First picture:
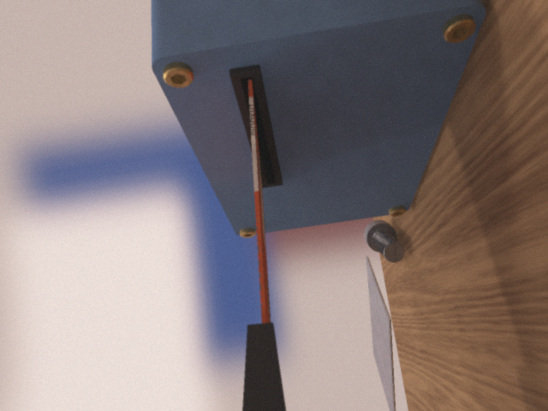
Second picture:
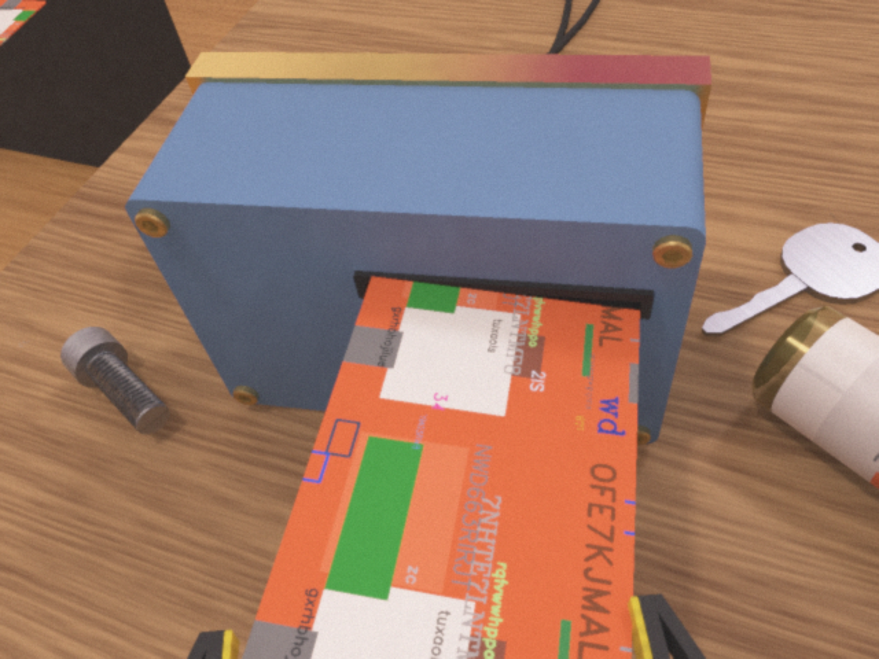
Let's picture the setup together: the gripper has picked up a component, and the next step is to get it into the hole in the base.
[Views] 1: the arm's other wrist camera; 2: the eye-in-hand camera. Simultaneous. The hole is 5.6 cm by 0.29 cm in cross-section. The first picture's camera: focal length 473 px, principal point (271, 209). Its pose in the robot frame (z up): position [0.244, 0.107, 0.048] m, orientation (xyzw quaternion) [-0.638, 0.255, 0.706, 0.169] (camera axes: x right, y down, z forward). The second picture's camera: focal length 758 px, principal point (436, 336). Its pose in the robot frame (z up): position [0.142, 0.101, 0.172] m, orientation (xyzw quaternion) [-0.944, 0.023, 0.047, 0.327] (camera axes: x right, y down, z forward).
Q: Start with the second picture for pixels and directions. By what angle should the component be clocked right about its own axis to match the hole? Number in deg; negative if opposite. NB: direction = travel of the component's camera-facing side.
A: -5
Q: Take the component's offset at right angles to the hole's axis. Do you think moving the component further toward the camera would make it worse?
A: Yes
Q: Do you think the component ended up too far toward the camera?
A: Yes
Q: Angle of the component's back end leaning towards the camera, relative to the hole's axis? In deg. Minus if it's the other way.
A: 3
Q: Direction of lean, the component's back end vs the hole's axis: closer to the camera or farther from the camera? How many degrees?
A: Closer, 3°
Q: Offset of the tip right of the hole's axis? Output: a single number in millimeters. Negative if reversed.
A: 0.7
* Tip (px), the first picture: (256, 140)
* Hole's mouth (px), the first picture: (261, 140)
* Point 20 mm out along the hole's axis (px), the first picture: (268, 202)
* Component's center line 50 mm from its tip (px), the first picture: (266, 314)
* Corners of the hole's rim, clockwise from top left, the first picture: (240, 78), (252, 76), (276, 183), (267, 184)
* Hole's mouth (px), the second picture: (498, 297)
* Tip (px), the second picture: (502, 294)
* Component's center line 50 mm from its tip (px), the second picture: (461, 519)
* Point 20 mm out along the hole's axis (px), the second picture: (484, 377)
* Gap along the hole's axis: 0.3 mm
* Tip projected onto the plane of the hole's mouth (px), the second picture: (502, 293)
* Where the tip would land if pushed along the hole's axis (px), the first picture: (256, 139)
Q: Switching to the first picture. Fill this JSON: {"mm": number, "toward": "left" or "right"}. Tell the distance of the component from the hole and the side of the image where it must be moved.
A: {"mm": 1.5, "toward": "right"}
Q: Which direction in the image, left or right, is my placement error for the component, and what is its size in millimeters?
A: Left, 1.5 mm
